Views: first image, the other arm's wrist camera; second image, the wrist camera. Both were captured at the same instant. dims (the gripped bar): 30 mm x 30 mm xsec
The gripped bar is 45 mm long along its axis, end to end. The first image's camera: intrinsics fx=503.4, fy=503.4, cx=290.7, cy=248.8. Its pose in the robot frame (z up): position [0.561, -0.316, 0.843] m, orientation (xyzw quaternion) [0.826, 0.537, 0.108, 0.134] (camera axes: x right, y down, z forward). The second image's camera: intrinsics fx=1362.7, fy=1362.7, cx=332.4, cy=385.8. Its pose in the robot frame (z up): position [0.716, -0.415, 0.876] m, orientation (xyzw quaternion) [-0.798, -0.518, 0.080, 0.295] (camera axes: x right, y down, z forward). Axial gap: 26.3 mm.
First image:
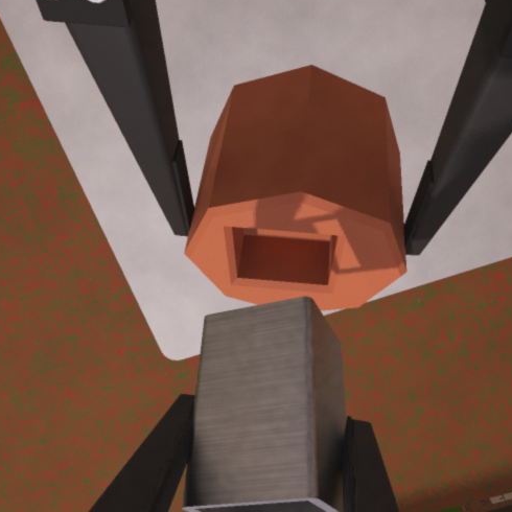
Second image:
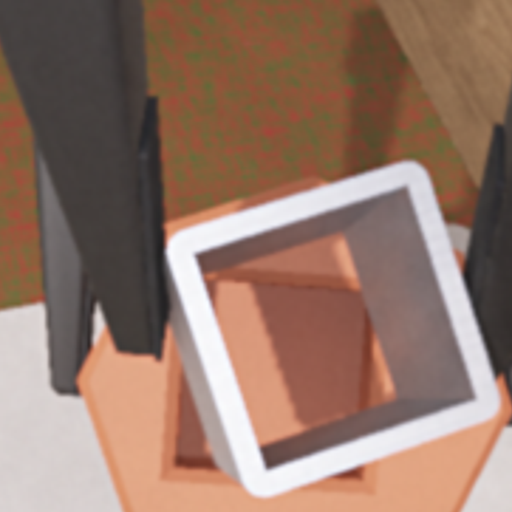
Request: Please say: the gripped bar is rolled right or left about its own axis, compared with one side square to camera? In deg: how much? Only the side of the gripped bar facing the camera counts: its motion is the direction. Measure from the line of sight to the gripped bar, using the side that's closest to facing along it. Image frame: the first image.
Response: left, 22 degrees
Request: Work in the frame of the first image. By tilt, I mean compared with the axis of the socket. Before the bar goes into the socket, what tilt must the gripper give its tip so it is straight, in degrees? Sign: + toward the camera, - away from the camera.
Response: +4°
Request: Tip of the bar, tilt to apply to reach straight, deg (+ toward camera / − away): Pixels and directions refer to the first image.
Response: 4°
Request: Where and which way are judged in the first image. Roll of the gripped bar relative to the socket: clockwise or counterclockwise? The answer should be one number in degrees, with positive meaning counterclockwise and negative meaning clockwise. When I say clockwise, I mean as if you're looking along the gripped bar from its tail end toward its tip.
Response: 22
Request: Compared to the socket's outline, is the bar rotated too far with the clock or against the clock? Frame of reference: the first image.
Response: against
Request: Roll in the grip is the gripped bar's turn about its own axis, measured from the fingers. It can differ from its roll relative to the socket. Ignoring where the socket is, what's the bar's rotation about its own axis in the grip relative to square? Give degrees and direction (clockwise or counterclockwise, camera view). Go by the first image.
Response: 23° counterclockwise
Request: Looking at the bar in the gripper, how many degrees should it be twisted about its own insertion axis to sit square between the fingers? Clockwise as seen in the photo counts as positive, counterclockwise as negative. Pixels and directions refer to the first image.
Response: 23°
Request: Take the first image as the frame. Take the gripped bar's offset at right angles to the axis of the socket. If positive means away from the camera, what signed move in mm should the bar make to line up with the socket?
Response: +6.8 mm
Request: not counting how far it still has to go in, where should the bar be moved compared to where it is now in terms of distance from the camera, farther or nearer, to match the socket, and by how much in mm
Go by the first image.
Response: farther, 6.8 mm
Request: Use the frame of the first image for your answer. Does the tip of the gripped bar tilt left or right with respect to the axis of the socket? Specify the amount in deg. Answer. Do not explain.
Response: left, 4 degrees
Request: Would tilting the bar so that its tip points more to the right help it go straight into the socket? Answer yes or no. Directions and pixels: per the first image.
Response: yes
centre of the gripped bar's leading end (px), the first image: (275, 331)
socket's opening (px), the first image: (283, 263)
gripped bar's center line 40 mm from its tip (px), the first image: (272, 490)
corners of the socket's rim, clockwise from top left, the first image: (230, 230), (338, 239), (327, 290), (236, 282)
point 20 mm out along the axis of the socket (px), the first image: (277, 321)
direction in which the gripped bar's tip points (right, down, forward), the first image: [0.00, -0.80, 0.60]
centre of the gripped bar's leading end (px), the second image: (286, 343)
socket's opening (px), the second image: (276, 380)
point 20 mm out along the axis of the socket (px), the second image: (281, 387)
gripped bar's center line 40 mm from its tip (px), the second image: (329, 329)
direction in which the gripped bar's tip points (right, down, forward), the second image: [-0.16, 0.01, 0.99]
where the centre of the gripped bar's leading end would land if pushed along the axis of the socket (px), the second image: (279, 338)
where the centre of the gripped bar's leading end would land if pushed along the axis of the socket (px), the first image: (283, 251)
